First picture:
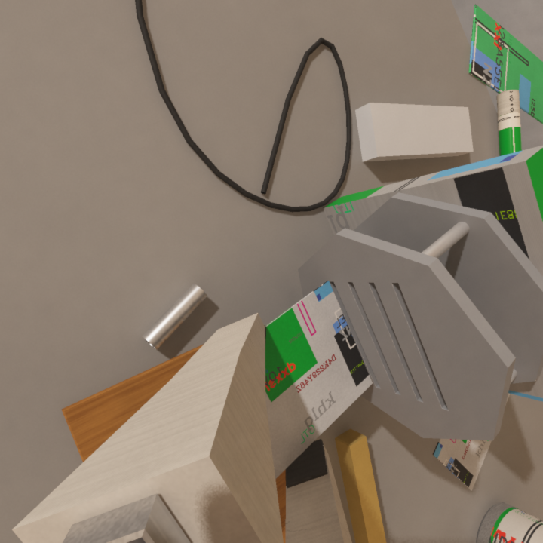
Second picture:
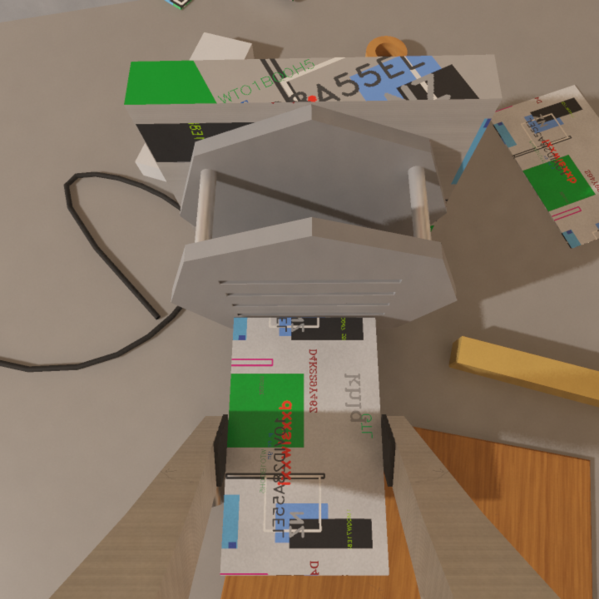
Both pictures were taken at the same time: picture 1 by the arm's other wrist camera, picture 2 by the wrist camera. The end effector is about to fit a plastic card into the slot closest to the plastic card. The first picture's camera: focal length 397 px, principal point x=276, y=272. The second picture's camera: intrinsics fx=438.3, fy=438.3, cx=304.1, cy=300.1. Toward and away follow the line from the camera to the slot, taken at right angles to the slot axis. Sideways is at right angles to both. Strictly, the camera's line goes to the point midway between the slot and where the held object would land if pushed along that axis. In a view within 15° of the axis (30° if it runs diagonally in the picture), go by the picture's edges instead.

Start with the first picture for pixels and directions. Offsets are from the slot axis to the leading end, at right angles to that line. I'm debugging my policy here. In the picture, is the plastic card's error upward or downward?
Upward
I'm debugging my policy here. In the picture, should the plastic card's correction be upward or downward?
Downward
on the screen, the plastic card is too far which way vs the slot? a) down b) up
b
